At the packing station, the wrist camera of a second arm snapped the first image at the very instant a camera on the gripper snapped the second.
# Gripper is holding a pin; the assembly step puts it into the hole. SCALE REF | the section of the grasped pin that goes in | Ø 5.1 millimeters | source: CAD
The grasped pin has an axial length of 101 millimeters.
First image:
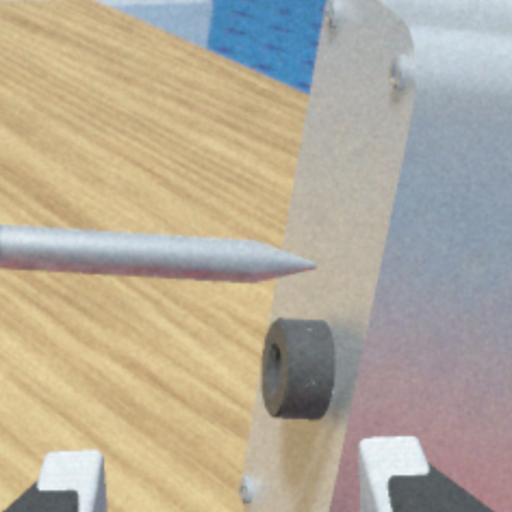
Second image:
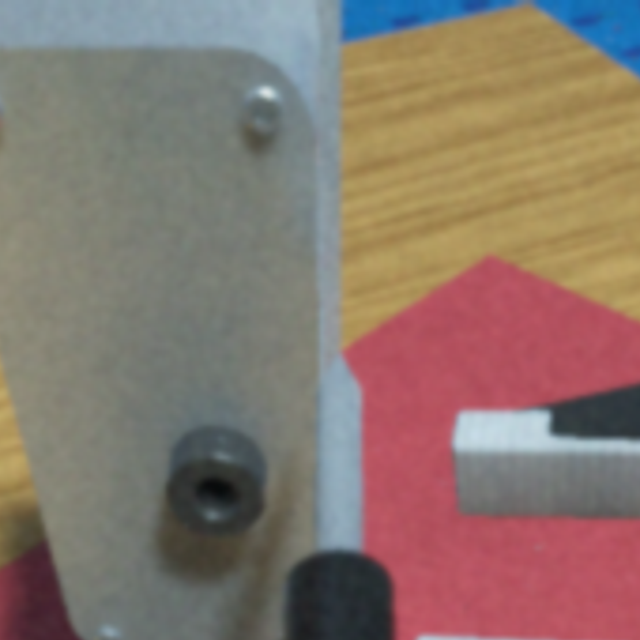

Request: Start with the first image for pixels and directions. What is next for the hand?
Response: Move the pin 13 mm toward the bottom of the picture and 24 mm away from the viewer. Then push it straight in.
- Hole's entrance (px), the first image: (273, 367)
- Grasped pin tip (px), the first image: (315, 266)
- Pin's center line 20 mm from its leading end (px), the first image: (149, 255)
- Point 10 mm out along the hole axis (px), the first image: (201, 364)
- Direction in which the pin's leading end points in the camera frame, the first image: [0.98, 0.05, 0.19]
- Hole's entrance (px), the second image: (215, 499)
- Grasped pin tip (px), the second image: (338, 356)
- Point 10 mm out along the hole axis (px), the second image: (211, 548)
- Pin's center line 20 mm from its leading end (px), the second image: (338, 464)
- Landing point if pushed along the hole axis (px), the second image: (338, 344)
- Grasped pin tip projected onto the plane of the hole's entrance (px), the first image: (336, 267)

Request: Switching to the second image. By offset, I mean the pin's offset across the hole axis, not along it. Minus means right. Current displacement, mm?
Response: -15 mm

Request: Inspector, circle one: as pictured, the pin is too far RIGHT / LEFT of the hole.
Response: Right
